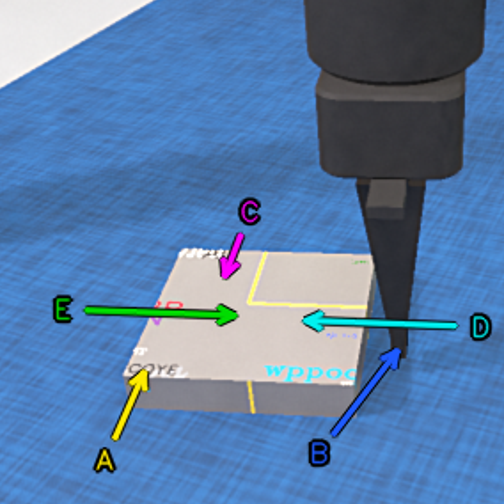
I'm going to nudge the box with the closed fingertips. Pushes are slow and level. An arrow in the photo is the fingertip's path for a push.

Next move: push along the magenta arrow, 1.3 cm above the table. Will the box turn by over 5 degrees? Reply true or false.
true
